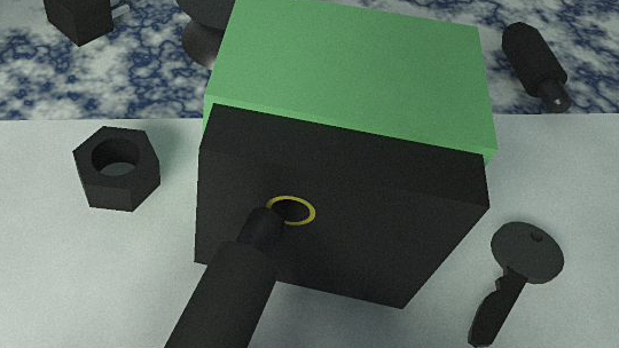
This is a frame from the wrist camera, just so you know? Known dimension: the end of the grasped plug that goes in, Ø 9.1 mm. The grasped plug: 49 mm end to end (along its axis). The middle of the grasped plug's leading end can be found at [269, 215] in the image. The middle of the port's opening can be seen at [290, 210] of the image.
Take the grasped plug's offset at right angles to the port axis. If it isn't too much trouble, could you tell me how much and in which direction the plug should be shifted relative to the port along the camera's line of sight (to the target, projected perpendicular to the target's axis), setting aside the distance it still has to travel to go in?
1.3 mm away from the camera
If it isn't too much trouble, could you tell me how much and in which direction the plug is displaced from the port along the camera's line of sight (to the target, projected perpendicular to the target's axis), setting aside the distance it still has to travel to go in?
1.3 mm toward the camera
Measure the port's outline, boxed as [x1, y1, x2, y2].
[270, 199, 310, 222]
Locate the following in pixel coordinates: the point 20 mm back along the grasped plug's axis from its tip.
[236, 283]
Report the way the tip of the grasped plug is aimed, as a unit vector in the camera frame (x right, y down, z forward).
[0.44, -0.71, 0.56]
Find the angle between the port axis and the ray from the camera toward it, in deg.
55.4 degrees
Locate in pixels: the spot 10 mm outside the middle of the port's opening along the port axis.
[285, 245]
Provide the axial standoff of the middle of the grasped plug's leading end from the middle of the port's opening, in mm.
3.4 mm
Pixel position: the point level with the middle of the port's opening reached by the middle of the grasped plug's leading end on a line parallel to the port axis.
[271, 204]
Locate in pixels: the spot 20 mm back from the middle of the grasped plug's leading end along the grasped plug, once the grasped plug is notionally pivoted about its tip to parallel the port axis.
[256, 289]
